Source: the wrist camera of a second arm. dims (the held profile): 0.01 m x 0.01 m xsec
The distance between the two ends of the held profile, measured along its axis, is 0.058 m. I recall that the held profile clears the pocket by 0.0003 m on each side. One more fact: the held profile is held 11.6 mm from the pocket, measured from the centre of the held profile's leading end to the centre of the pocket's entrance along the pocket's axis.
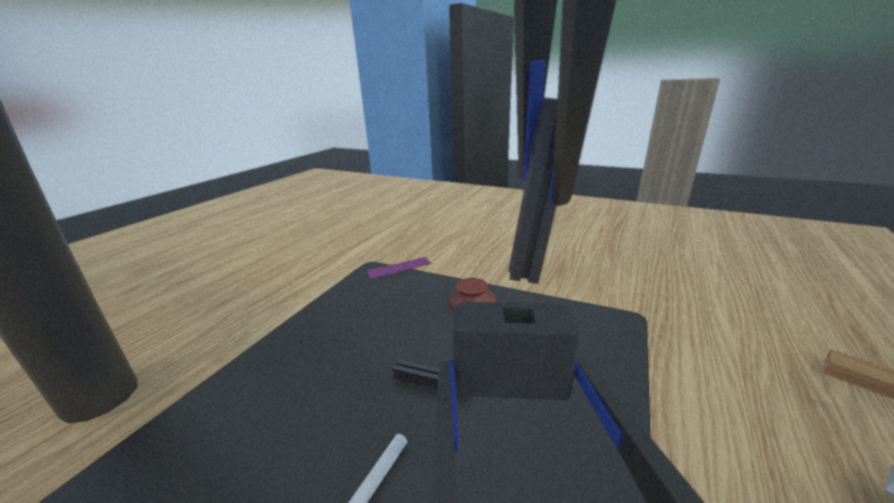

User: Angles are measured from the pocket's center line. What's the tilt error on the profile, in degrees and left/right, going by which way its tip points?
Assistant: 8° left
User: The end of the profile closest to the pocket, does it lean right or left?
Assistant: It leans left.
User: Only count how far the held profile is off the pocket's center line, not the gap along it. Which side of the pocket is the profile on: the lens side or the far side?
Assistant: the far side
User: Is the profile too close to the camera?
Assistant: No.
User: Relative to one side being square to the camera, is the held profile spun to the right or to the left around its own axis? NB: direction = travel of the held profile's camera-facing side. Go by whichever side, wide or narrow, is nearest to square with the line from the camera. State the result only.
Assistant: Right
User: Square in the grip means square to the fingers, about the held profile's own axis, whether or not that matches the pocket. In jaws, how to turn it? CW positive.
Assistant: -27°
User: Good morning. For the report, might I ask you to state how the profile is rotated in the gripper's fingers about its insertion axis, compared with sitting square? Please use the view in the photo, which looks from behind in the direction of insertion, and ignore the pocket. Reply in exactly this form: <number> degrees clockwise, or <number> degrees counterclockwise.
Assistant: 27 degrees clockwise
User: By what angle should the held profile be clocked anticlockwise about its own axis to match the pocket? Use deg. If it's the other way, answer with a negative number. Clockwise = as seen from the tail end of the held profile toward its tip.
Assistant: 1
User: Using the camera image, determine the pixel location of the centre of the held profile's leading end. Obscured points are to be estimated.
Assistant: [522, 276]
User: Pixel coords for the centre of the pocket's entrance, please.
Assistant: [518, 315]
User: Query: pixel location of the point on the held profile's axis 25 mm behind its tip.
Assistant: [537, 208]
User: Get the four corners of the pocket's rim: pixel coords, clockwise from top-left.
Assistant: [502, 307], [532, 308], [536, 323], [504, 322]
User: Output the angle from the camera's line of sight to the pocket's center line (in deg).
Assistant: 60
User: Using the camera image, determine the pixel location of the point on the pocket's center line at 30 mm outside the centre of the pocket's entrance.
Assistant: [523, 233]
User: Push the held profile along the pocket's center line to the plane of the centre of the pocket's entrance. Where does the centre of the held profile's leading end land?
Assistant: [521, 304]
